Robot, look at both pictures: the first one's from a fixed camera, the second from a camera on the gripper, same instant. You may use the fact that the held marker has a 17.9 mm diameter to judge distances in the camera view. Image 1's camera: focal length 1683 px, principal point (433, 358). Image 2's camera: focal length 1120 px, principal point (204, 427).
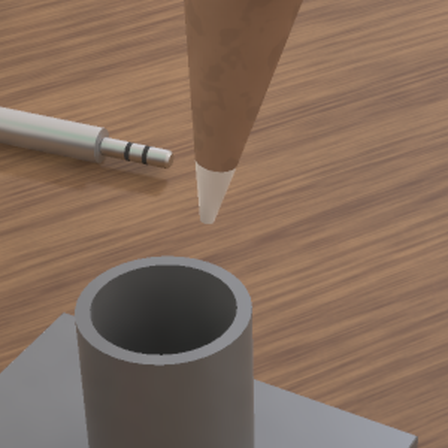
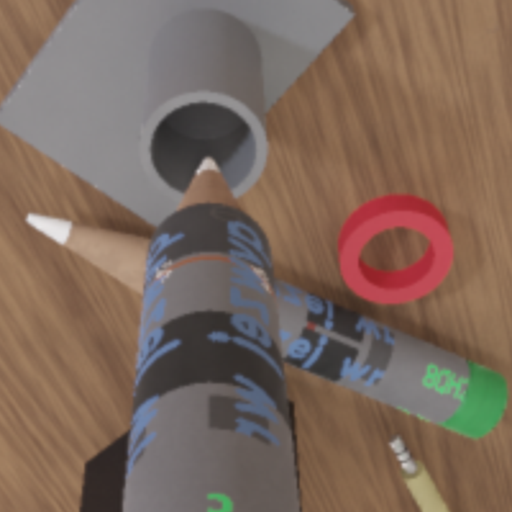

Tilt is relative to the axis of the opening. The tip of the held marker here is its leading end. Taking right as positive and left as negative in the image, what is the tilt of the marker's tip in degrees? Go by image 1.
-9°
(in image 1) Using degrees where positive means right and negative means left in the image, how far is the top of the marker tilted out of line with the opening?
9°
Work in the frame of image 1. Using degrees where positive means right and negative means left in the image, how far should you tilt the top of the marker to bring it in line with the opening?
-9°
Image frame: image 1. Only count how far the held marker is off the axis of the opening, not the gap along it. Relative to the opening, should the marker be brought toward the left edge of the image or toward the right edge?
It should be brought toward the left edge.
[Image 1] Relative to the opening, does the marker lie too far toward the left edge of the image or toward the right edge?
It lies too far toward the right edge.
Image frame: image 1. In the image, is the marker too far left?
No
